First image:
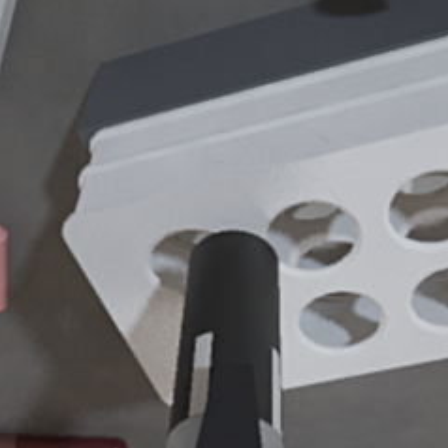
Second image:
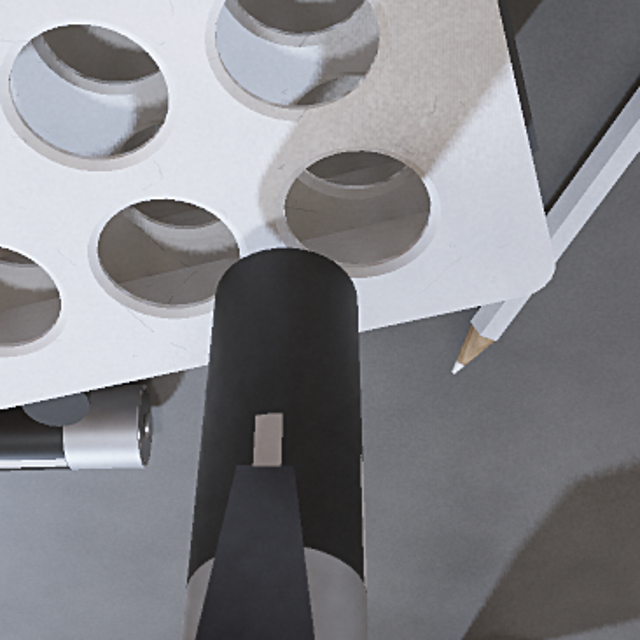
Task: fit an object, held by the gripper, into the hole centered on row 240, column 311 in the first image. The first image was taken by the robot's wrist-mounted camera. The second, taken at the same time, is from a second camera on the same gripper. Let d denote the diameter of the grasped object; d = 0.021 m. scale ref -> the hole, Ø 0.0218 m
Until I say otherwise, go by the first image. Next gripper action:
Shift the object 18.2 mm right. Then slide it straight in.
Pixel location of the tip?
[234, 264]
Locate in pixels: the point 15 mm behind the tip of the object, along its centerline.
[231, 309]
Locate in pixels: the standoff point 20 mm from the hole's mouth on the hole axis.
[315, 298]
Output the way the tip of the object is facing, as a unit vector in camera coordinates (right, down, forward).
[0.00, -0.64, 0.77]
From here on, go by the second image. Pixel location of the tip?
[286, 300]
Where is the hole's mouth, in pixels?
[168, 259]
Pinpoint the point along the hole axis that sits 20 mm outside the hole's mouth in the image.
[154, 351]
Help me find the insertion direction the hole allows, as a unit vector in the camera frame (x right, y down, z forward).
[0.00, -0.66, 0.75]
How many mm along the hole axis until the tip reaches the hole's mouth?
9.0 mm
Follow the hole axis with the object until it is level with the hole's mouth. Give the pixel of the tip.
[287, 261]
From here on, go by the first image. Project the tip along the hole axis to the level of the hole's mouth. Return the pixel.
[235, 239]
